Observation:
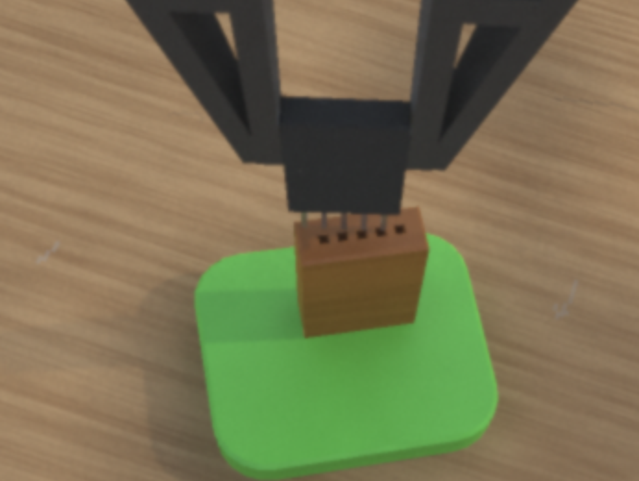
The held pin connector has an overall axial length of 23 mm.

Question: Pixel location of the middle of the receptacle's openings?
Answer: (361,233)
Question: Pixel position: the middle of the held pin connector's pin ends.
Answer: (344,226)
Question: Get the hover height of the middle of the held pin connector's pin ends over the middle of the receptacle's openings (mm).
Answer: 0.3 mm
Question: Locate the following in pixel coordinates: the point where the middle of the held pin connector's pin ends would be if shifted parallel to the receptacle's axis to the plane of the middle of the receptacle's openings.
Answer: (343,227)
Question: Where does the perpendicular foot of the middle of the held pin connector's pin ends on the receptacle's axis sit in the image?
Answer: (361,232)
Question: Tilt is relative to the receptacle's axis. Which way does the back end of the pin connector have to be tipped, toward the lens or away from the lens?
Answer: Away from the lens
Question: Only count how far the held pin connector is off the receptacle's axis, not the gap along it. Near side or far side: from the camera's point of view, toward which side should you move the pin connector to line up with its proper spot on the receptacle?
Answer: Near side
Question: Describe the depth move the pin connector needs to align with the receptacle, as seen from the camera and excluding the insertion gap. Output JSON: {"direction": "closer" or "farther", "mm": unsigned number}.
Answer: {"direction": "closer", "mm": 0.7}
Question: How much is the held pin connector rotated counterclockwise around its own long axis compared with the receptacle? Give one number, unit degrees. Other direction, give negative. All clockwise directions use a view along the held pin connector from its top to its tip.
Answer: -11
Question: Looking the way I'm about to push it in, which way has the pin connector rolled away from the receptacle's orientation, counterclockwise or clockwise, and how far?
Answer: Clockwise, 11°.
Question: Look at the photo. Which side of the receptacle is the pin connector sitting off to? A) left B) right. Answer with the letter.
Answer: A
